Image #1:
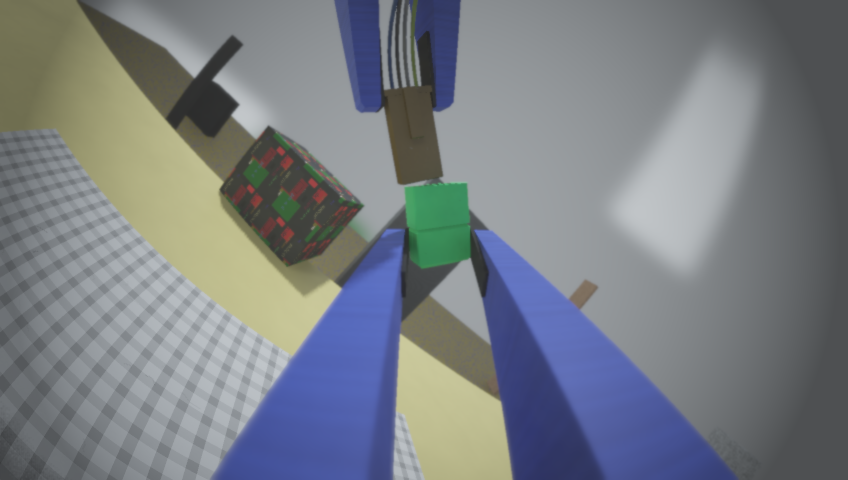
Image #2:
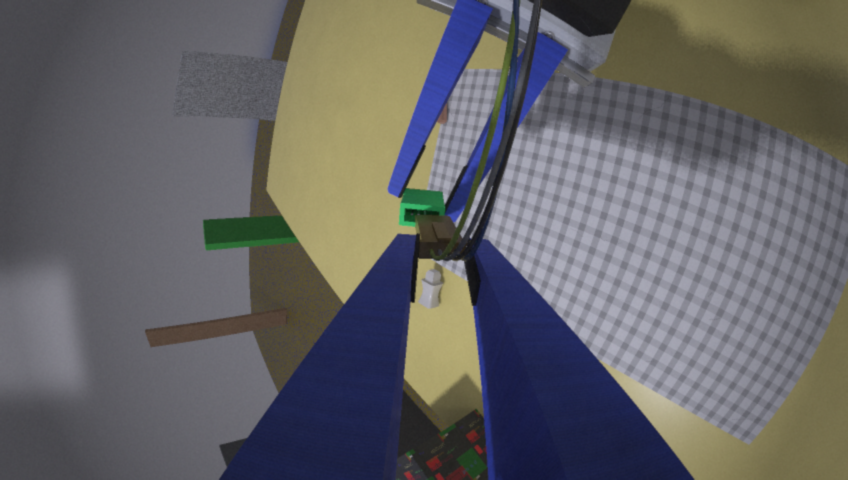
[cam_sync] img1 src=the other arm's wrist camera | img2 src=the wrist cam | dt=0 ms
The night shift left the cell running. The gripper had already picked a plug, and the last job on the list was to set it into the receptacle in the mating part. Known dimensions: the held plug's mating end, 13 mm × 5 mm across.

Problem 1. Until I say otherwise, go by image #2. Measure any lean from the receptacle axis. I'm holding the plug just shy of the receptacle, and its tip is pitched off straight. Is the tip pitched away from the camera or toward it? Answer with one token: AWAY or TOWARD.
AWAY
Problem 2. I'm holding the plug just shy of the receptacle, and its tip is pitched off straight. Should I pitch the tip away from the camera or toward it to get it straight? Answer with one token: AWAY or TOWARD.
TOWARD
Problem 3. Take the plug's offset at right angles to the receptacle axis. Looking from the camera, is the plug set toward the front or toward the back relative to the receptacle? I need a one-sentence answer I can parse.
It is set toward the back.
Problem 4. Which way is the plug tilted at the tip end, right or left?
Left
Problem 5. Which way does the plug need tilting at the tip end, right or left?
Right
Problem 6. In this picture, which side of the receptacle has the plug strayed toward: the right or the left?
It has strayed toward the right.
